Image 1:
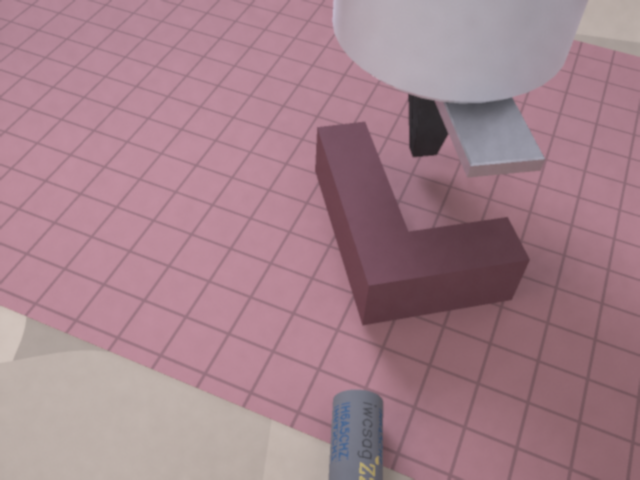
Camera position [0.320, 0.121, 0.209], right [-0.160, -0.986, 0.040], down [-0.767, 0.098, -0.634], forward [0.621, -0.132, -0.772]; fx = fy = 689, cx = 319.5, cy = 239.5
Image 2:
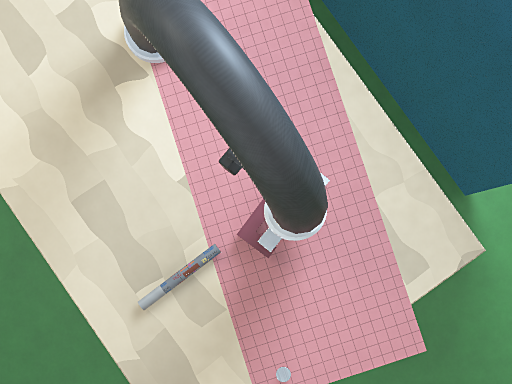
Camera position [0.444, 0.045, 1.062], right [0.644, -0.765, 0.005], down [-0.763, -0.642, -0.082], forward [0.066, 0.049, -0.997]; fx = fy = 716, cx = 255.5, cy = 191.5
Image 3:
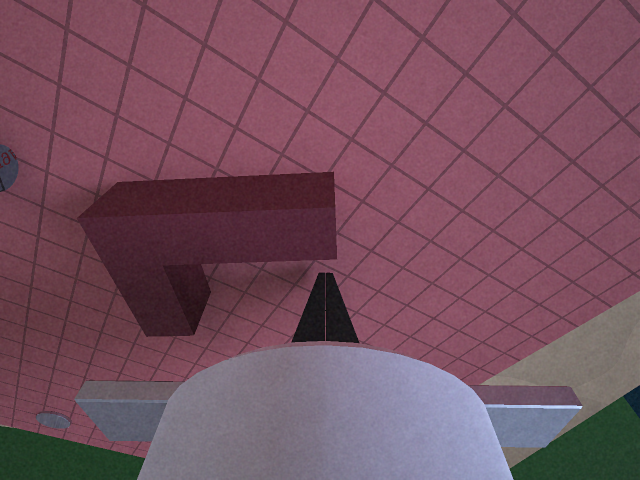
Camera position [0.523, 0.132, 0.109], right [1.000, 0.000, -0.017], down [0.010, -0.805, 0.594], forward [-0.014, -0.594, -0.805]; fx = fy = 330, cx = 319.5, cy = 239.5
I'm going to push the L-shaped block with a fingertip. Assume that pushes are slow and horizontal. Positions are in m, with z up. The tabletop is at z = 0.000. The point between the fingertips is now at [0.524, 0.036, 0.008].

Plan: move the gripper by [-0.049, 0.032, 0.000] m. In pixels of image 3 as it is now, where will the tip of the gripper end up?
[190, 214]

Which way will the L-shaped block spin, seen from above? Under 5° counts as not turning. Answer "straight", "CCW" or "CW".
CCW
